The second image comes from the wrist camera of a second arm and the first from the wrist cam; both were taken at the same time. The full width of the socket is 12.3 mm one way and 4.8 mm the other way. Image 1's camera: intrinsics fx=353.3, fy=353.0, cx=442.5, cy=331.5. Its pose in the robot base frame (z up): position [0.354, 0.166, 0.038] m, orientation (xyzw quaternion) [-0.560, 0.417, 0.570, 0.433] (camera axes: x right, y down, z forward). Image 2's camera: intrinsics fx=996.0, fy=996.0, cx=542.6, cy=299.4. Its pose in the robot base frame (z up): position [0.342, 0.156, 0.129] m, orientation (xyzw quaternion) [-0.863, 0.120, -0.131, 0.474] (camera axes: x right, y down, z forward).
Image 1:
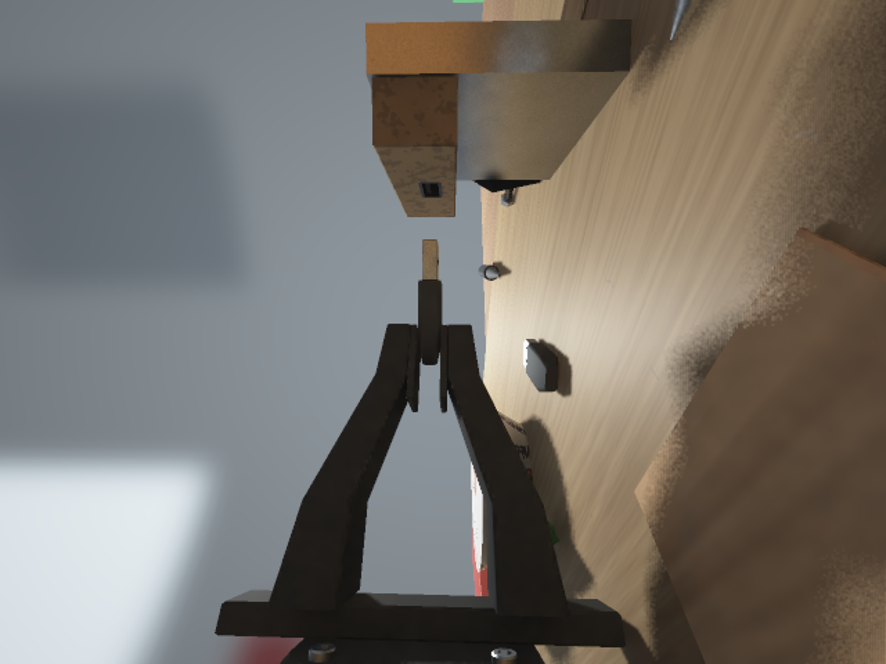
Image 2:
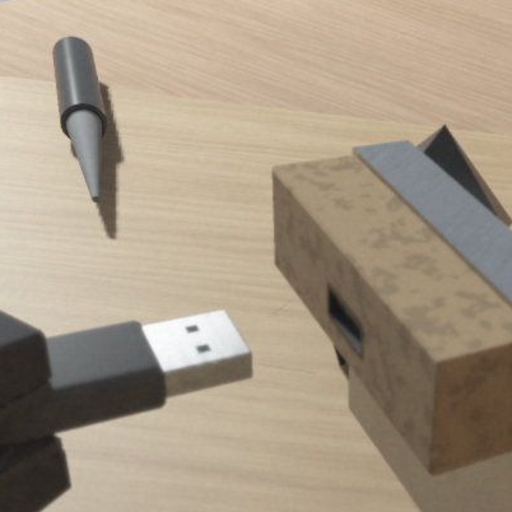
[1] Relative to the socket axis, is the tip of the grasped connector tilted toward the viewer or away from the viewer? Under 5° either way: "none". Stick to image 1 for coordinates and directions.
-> none
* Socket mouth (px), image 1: (431,190)
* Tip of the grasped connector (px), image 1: (430,243)
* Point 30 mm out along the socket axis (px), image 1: (430,288)
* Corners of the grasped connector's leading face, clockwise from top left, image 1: (422,239), (437,239), (438,246), (425,246)
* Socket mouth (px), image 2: (344,320)
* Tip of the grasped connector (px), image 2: (239,343)
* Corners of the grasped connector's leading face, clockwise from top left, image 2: (225,309), (252,352), (253,378), (226,334)
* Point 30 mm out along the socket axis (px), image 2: (137,365)
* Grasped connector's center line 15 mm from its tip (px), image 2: (129,367)
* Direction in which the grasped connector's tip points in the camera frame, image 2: [0.84, -0.20, 0.51]
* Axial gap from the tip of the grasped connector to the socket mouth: 16.1 mm
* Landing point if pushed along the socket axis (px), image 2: (344,320)
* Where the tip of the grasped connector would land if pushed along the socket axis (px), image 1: (431,190)
